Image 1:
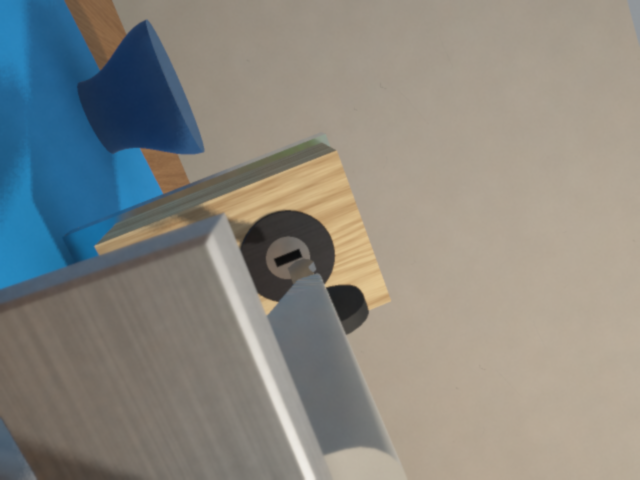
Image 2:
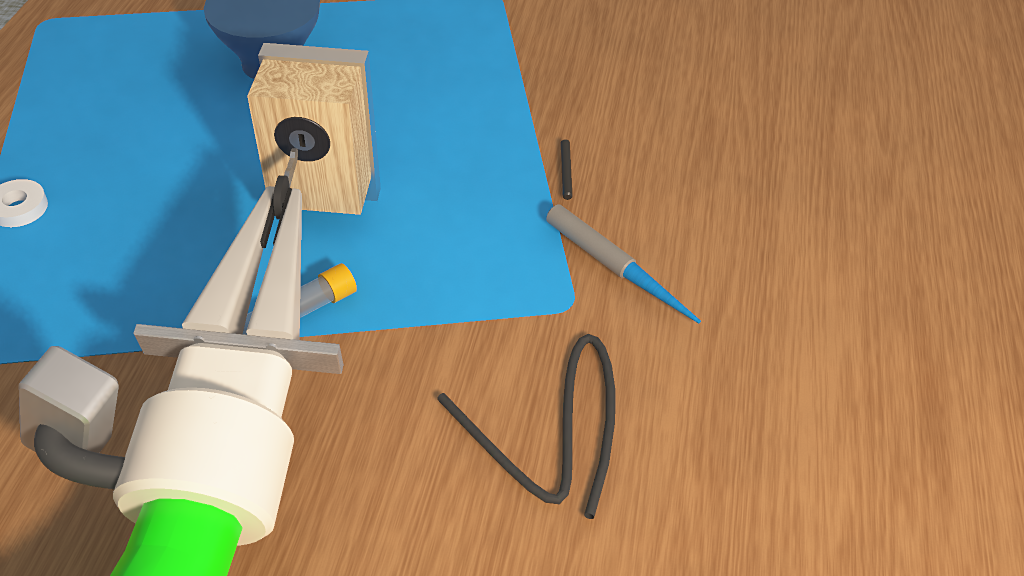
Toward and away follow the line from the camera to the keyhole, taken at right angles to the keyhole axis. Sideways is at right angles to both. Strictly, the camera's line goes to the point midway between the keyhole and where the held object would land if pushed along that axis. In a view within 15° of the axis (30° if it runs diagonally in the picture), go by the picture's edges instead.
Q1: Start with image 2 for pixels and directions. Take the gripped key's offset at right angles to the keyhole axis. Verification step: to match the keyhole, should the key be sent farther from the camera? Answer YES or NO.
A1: YES
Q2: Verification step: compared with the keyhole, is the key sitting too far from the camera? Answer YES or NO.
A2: NO
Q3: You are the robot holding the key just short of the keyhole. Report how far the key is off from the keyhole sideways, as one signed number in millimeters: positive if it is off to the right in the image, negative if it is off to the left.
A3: -1.6 mm
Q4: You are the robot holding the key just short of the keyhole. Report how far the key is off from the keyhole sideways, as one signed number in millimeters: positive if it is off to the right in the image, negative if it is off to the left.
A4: -1.6 mm
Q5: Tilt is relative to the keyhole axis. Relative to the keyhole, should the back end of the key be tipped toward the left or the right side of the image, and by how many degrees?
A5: Toward the left side, 3 degrees
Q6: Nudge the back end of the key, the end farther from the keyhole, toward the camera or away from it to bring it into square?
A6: Away from it
